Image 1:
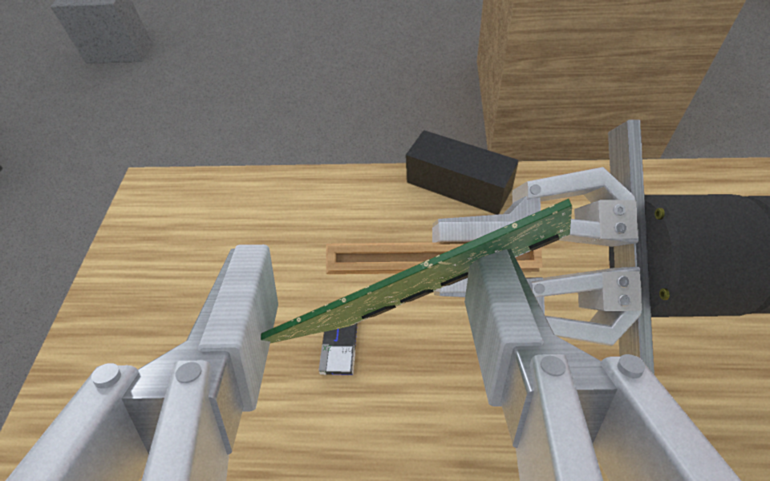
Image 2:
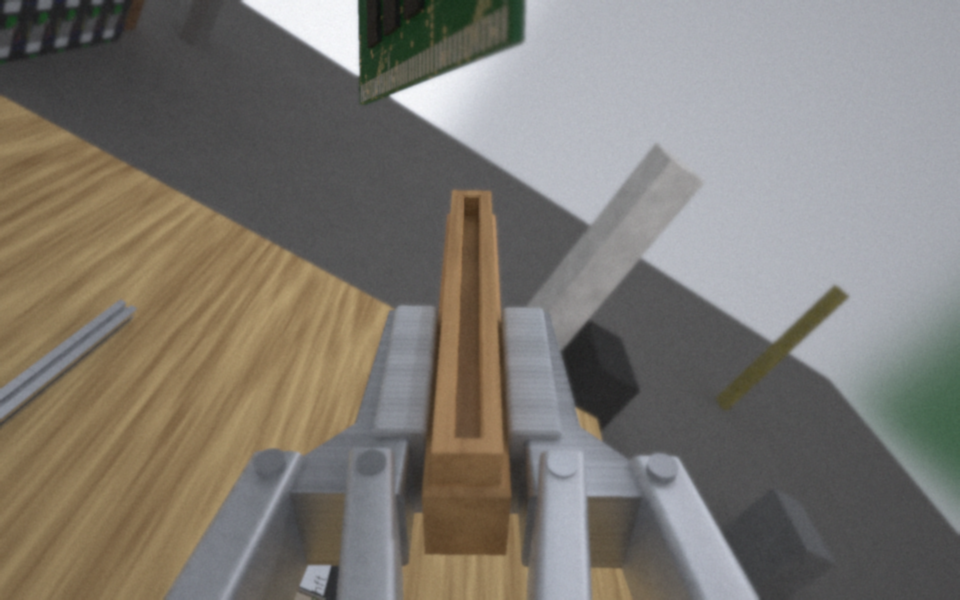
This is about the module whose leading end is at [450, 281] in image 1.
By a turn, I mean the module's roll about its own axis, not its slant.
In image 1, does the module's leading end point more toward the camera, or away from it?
away
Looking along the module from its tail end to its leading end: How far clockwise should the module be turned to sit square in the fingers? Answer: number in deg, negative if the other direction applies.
+21
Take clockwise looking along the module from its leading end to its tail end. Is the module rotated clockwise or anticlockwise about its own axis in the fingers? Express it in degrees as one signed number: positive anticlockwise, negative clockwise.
-21
